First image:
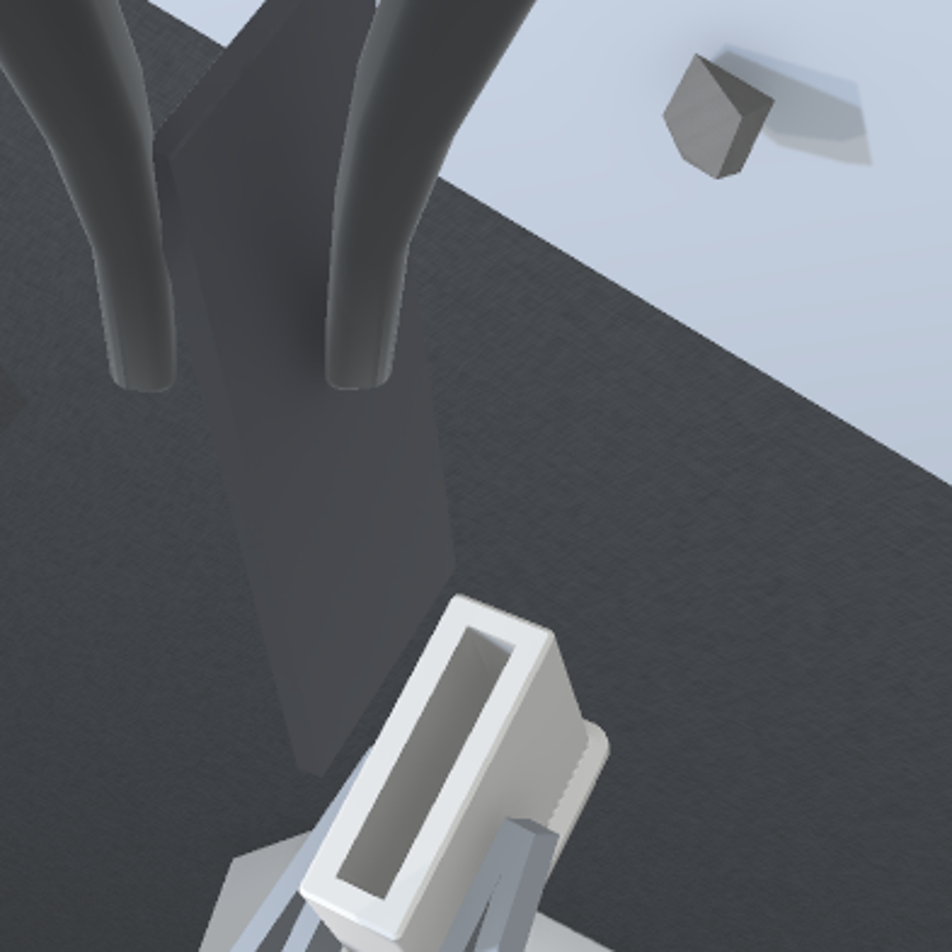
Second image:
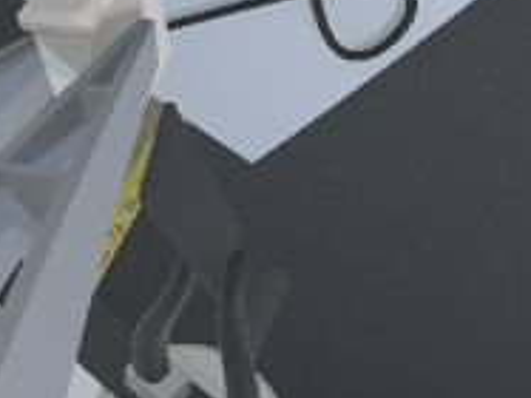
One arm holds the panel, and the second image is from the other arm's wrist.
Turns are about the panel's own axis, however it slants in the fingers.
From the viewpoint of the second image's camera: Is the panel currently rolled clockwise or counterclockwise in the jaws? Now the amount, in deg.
counterclockwise, 31°
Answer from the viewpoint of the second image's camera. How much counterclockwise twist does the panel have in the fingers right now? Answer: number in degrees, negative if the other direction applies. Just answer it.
31
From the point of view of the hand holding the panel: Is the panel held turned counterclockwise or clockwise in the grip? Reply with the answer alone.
clockwise
